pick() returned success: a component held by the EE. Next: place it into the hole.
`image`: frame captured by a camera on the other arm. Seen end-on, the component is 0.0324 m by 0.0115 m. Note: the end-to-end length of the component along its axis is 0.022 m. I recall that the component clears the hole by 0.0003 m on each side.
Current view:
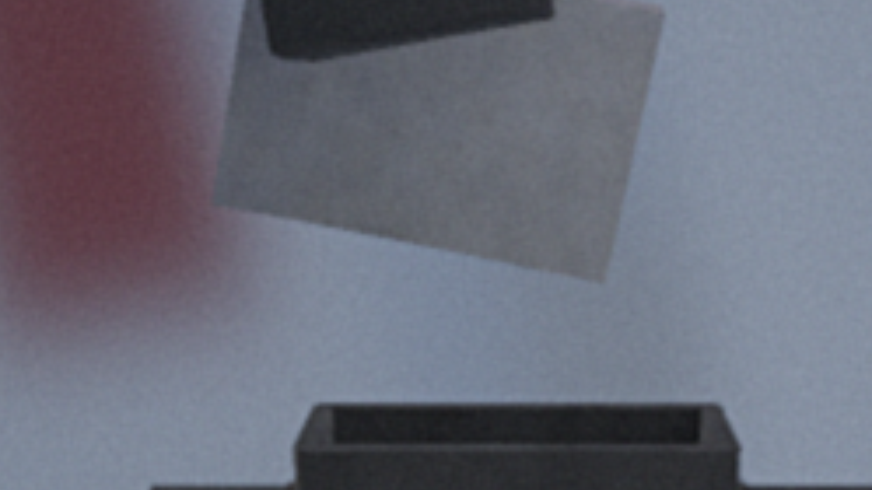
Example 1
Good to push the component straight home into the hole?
Not yet. Swing the component's back end 11.2° left and 4.5° to the far side, pivoting on its leading end. Roll it 3.4° counterclockwise, as seen from its back end. Shift the component 0.8 cm right and 0.1 cm to the near side. Then slide it straight in.
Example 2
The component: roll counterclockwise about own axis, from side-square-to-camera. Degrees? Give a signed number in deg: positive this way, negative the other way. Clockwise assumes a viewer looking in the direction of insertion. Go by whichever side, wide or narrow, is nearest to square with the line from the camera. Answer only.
-4.9
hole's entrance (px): (517, 424)
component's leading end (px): (415, 228)
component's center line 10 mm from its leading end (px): (437, 112)
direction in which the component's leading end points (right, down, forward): [-0.20, 0.90, 0.39]
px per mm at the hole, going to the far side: 3.0
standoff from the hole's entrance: 1.7 cm
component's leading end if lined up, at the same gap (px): (517, 228)
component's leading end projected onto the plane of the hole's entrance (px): (418, 423)
